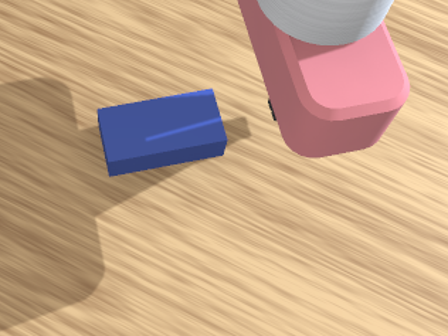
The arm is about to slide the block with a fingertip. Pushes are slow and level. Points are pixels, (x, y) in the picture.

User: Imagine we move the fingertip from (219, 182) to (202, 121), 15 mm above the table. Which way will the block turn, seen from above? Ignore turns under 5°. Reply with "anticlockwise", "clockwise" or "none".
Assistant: anticlockwise

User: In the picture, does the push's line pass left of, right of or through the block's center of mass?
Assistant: Right of it

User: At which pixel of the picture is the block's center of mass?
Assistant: (161, 132)

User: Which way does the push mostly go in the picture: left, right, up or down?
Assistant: up
